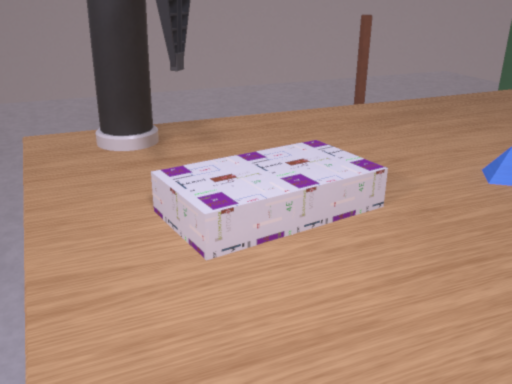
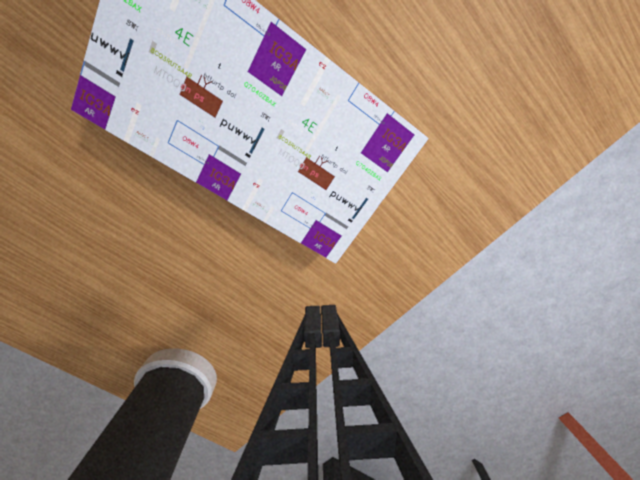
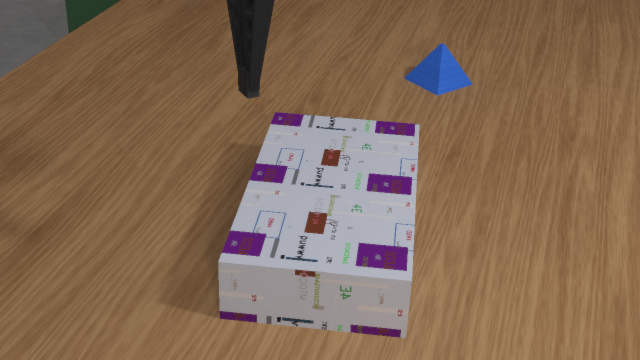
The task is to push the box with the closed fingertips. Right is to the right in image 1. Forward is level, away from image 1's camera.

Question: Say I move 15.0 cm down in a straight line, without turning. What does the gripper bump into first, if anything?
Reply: The box
